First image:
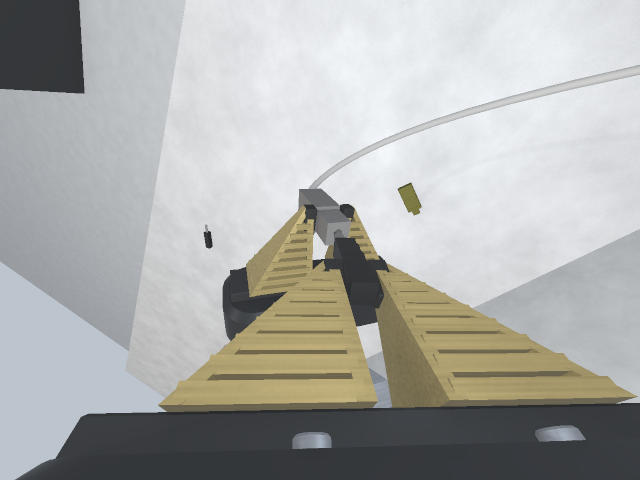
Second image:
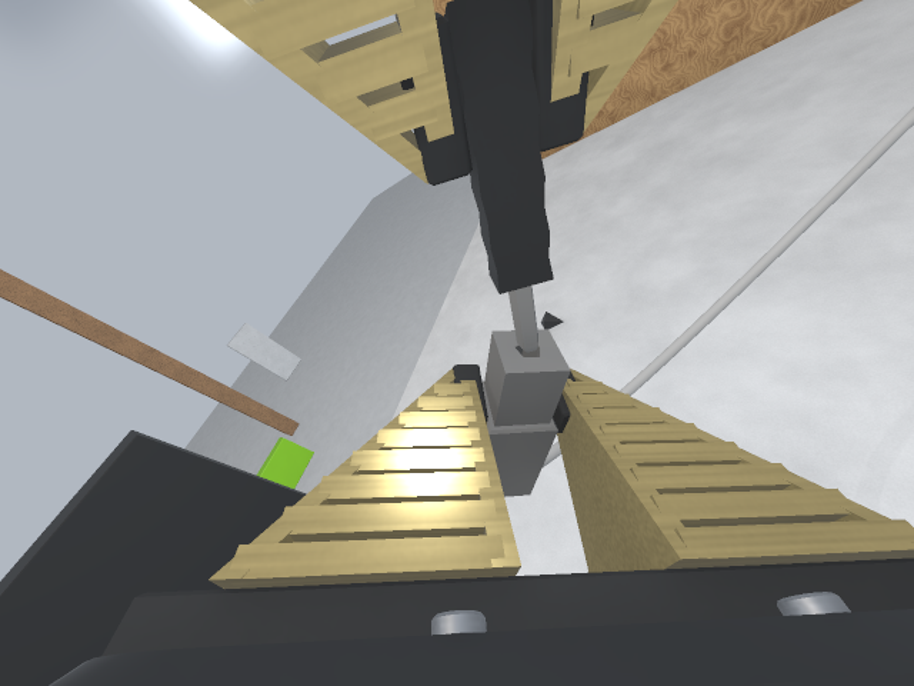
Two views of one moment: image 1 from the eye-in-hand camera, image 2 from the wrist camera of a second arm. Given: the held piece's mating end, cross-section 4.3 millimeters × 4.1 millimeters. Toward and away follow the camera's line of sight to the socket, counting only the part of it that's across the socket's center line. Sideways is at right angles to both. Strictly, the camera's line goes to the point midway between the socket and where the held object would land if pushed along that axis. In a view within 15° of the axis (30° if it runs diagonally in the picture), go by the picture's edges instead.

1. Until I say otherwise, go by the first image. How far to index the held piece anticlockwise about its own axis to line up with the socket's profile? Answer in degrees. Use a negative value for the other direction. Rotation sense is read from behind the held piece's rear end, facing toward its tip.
0.0
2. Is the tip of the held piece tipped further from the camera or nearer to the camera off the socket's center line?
further
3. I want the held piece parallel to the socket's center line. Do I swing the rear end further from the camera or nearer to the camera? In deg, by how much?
further, 16.6°
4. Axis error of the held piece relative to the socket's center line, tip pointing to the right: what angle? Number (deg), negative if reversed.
6.7
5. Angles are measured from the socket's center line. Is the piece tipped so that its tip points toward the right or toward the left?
Its tip points toward the right.
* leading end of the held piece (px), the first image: (338,234)
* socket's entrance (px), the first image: (338,233)
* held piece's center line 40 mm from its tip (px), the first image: (357,278)
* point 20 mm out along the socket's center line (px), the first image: (357,256)
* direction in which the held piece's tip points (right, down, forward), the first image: [-0.05, -0.39, 0.92]
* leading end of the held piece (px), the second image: (529,348)
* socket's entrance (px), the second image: (528,349)
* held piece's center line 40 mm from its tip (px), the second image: (492,96)
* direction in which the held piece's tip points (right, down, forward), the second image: [0.26, 0.80, 0.54]
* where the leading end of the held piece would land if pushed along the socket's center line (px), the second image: (529,350)
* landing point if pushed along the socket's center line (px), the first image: (337,234)
